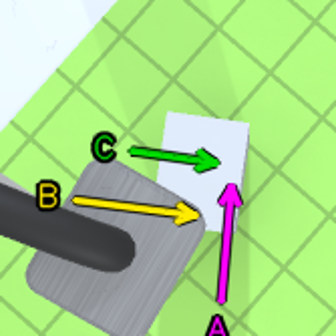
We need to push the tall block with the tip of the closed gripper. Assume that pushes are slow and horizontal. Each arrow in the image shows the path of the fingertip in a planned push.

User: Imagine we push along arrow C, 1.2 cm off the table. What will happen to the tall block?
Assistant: It slides, and turns clockwise by about 40° (seen from above).
